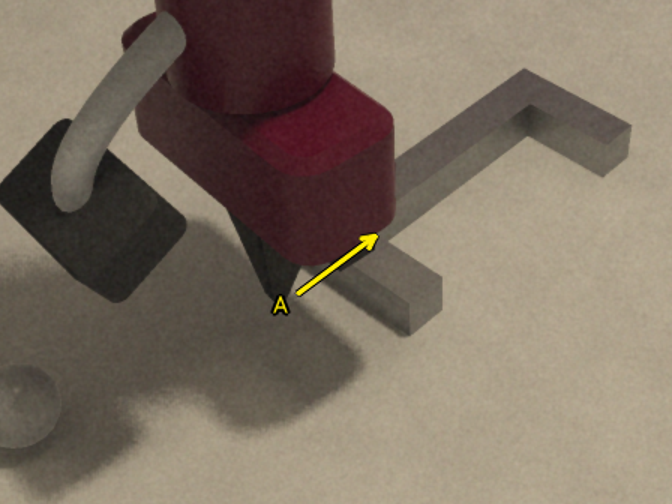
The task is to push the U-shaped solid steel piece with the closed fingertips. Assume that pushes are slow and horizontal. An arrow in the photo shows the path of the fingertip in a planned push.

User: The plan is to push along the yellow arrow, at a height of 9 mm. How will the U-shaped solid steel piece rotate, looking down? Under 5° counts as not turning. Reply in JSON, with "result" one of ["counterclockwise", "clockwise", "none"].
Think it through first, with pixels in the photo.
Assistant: The push goes from [298, 293] to [375, 236].
In the photo, it goes mostly right.
The center of mass is at [454, 180].
The push's line passes through the center of mass.
Pushing right, through the center of mass, slides it with almost no turn.
Answer: {"result": "none"}
